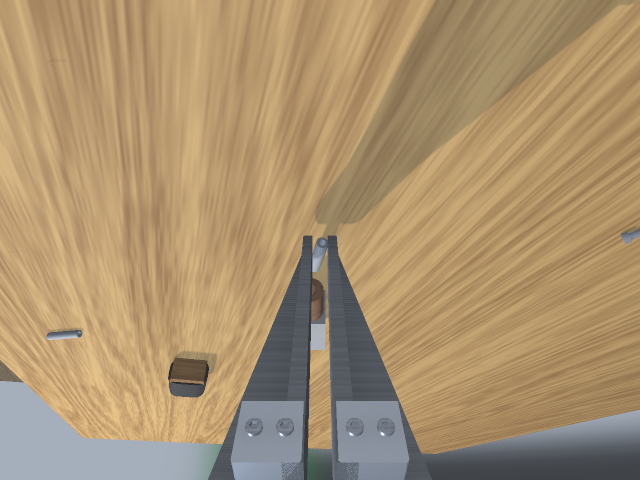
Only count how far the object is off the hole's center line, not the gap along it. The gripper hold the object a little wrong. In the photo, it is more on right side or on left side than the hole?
Right side
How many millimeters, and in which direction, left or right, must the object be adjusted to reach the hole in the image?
3 mm, left
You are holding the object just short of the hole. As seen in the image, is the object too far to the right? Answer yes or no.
Yes
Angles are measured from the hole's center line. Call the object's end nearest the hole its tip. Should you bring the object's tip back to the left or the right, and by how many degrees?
The right, 9°
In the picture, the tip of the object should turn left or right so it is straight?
right
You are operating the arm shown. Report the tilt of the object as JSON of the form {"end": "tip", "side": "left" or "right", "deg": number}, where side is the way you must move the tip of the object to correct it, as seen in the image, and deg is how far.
{"end": "tip", "side": "right", "deg": 9}
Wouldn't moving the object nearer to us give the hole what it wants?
Yes
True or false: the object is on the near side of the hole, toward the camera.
False
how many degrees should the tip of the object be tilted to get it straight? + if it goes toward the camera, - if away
+6°
